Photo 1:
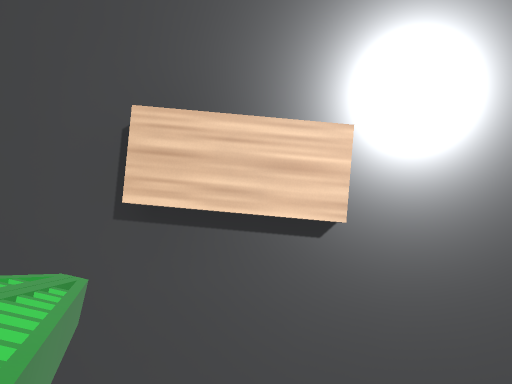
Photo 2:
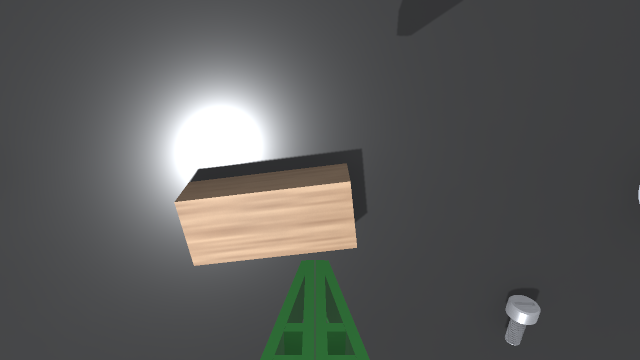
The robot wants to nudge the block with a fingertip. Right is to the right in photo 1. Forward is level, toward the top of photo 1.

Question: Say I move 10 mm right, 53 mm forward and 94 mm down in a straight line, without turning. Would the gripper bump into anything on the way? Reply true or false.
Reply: false
